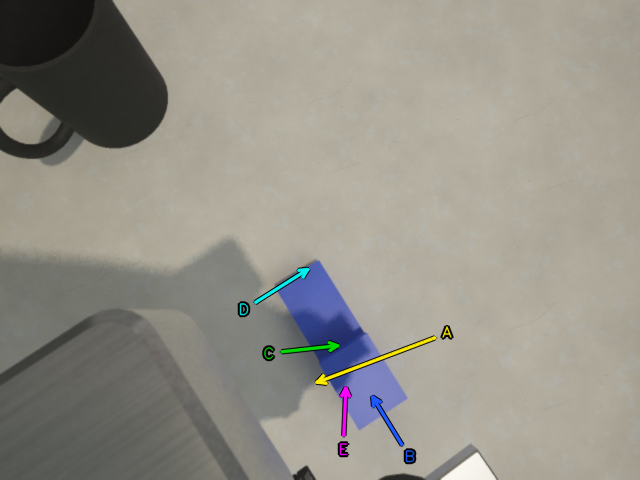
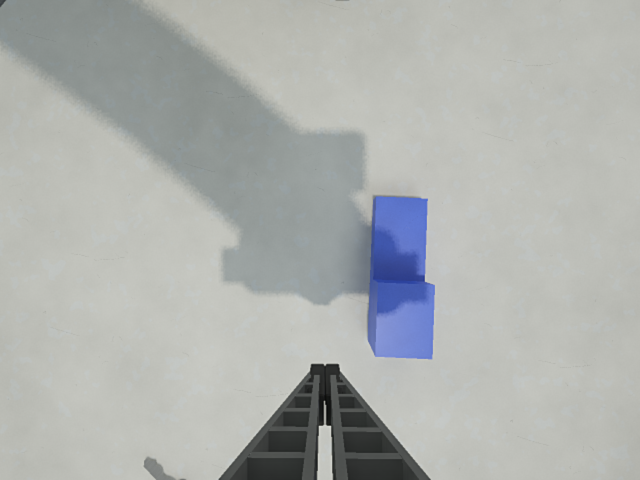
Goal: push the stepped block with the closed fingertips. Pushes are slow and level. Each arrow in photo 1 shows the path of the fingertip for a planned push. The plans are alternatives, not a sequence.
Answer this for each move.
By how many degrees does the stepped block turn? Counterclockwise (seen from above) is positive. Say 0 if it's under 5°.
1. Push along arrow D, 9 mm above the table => -24
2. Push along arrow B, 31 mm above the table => 0
